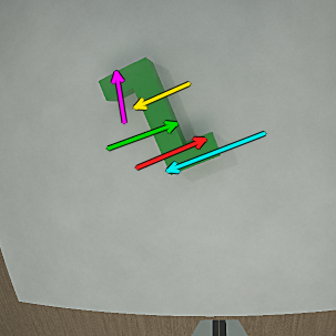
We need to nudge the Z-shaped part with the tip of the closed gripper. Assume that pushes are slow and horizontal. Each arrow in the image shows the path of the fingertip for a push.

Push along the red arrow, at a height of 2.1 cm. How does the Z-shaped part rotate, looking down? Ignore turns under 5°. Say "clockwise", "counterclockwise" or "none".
counterclockwise
